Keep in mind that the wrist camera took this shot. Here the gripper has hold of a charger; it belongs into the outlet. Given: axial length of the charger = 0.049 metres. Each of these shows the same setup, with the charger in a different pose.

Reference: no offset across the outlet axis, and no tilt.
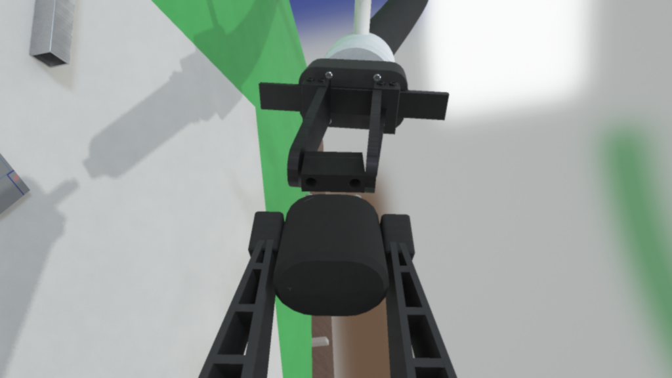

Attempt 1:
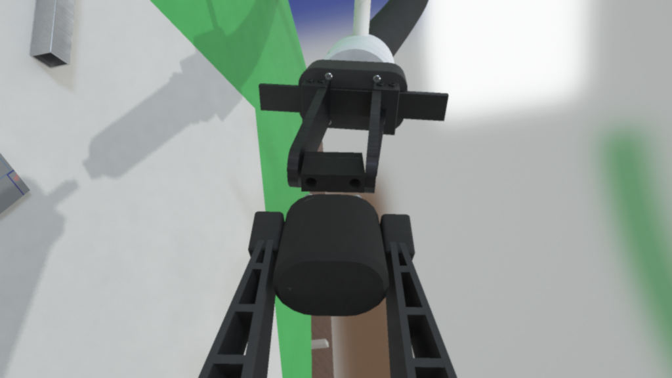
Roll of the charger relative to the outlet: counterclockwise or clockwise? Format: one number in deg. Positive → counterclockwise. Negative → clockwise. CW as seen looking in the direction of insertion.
0.0
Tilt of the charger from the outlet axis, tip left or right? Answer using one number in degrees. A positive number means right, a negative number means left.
0.1
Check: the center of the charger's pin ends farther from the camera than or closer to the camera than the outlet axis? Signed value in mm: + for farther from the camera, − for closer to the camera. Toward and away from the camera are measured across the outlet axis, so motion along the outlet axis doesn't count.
0.0
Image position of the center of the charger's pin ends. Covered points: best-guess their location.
(332, 198)
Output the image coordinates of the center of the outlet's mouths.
(333, 183)
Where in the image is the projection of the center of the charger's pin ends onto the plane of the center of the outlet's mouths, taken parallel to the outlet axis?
(333, 183)
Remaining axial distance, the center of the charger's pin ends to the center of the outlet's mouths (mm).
11.8 mm

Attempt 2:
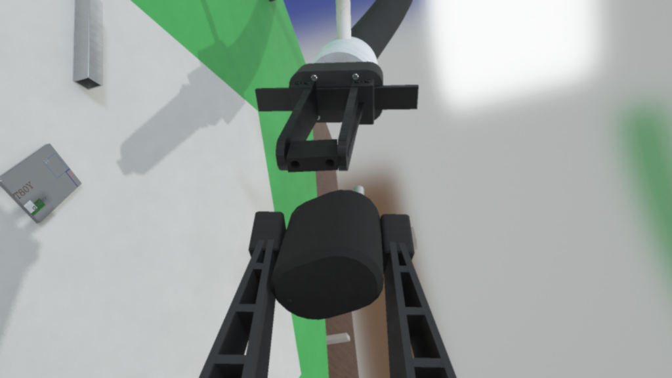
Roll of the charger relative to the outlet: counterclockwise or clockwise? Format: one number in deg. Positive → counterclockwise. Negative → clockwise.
24.1
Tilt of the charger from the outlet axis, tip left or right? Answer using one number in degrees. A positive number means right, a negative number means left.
3.9
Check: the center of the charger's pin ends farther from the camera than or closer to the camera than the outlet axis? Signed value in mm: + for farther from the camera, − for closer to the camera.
-12.2
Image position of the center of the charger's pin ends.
(337, 198)
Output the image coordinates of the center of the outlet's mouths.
(312, 164)
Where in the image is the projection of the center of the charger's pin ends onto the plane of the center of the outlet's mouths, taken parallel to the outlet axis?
(337, 145)
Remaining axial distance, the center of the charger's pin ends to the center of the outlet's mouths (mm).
52.0 mm

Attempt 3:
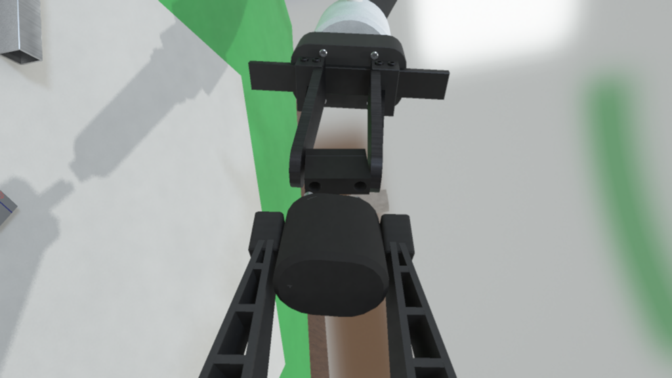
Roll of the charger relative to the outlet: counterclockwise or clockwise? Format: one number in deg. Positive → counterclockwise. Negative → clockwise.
-4.8
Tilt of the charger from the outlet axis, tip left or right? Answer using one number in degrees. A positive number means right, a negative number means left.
2.2
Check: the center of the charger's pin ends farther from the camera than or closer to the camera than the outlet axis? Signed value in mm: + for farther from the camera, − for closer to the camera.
0.2
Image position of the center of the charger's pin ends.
(332, 198)
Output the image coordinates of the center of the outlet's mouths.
(337, 186)
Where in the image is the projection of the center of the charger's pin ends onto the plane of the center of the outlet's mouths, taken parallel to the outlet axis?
(332, 187)
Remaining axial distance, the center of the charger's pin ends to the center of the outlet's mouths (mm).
7.1 mm

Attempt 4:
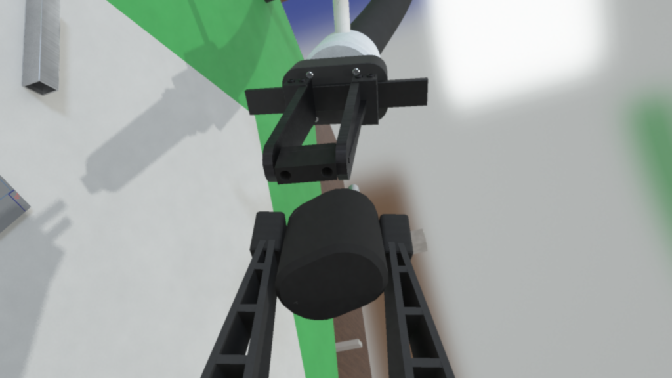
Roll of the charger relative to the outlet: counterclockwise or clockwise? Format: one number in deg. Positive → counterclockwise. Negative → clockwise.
25.2
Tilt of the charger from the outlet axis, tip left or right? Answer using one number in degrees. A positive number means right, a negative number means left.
0.1
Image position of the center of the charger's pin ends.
(332, 198)
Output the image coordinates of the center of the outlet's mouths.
(306, 174)
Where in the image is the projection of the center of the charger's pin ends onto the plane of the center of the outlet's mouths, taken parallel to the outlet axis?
(333, 175)
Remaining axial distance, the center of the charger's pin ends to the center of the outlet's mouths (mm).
20.4 mm
